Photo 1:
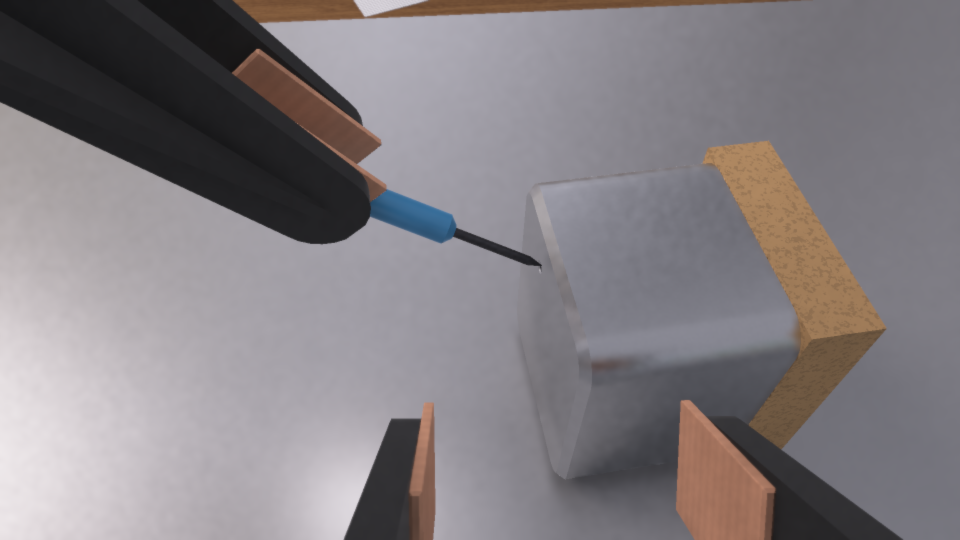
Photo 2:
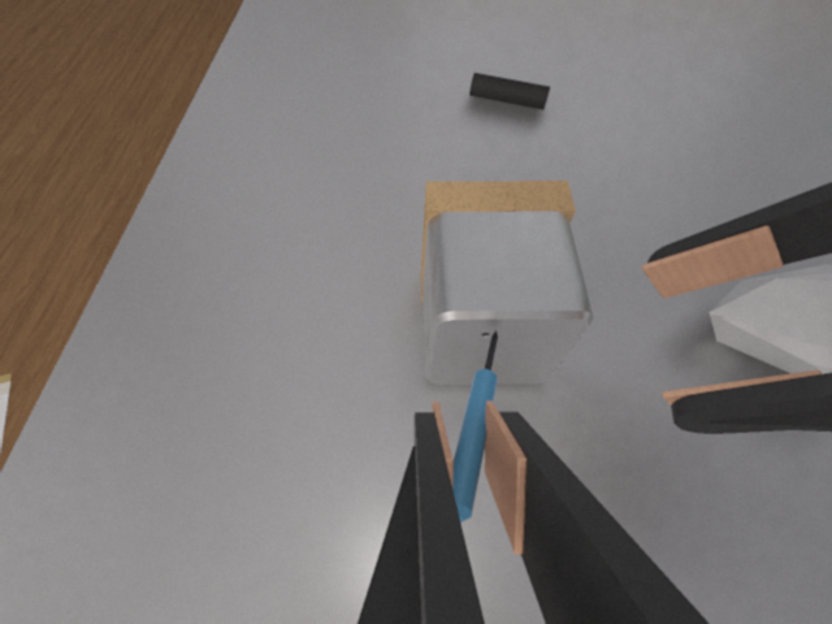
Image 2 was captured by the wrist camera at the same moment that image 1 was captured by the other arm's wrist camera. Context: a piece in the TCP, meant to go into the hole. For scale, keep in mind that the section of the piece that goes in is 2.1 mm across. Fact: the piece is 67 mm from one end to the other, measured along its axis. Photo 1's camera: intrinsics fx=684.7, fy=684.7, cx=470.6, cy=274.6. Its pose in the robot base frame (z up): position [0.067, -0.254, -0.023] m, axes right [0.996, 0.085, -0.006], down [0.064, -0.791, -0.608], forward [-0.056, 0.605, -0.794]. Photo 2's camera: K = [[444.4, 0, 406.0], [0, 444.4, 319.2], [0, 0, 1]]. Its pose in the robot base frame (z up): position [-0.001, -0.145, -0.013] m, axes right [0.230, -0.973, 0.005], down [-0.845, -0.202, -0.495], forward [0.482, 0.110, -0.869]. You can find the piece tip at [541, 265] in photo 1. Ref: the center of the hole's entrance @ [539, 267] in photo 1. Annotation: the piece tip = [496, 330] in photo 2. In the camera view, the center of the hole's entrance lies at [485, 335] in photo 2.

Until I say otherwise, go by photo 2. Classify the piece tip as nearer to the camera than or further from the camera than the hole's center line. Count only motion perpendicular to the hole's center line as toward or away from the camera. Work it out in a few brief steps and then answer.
Photo 2: tip at [496, 330], hole at [485, 335]
Photo 1: tip at [541, 265], hole at [539, 267]
Let g be the gap along the axis, d the offset away from photo 2's camera, and s the offset to the right in photo 2
s ≈ 3.7 mm
In photo 2 it looks -1.1 mm out along the axis: 0.89 g + 0.46 d - 0.01 s = -1.1
In photo 1 it looks -0.3 mm across the axis (down is positive): 0.76 d + 0.65 s = -0.3
Solving: g = 0.6 mm, d = -3.6 mm
Answer: nearer

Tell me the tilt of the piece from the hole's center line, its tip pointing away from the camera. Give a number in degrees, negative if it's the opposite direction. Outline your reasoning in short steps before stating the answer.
If it were straight, the piece would be seen about 63° from end-on
It's seen about 38° from end-on
Its back end leans 63 - 38 = 25° nearer to the camera, so its tip points further from the camera
Answer: +25

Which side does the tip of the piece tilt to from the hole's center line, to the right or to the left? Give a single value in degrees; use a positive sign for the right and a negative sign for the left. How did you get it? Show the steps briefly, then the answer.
Tip at [496, 330]
50 mm back along its center line: [469, 453]
If it were straight, that would be at [516, 490]
The difference has a component of 40.4 px to the left
At about 3.88 px/mm, that's 40.4 / 3.88 = 10.4 mm
Its back end leans asin(10.4 / 50) = 12° that way, so its tip points to the right
Answer: +12
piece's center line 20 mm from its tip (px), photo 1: [458, 233]
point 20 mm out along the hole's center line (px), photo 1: [453, 278]
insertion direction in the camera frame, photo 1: [0.99, -0.13, 0.09]
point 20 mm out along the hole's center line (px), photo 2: [491, 390]
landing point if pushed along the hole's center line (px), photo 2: [496, 329]
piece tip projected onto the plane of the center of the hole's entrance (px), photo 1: [544, 265]

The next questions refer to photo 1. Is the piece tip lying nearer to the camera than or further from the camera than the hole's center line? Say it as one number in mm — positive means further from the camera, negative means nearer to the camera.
-5.1

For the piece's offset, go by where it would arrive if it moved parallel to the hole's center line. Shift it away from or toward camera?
Away
